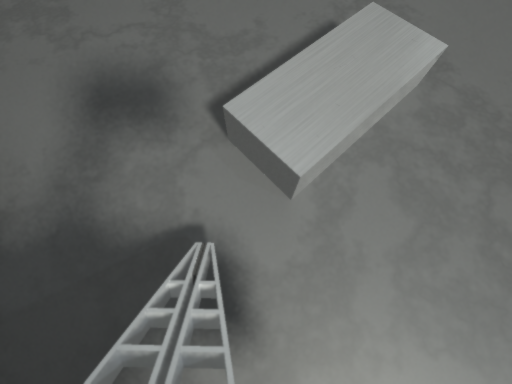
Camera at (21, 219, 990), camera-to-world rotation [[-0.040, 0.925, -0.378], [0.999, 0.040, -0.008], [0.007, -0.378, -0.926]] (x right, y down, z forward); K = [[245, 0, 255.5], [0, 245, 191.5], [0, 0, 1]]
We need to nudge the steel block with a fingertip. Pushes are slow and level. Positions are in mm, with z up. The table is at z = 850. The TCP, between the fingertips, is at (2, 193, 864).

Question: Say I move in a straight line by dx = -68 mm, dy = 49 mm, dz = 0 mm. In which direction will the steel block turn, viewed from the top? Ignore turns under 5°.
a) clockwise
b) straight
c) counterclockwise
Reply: b

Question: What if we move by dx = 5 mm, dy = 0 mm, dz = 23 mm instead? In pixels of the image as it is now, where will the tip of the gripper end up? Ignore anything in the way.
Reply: (193, 251)

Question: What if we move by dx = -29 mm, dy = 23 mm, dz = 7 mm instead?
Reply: (253, 192)
